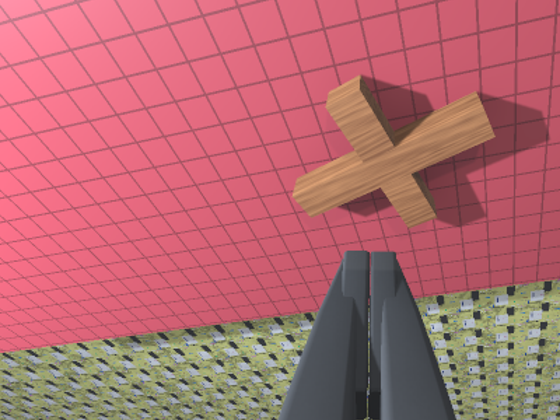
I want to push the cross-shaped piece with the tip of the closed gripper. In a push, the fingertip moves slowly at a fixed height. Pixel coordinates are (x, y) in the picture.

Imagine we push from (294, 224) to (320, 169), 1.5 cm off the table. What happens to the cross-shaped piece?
It slides, and turns clockwise by about 20° (seen from above).
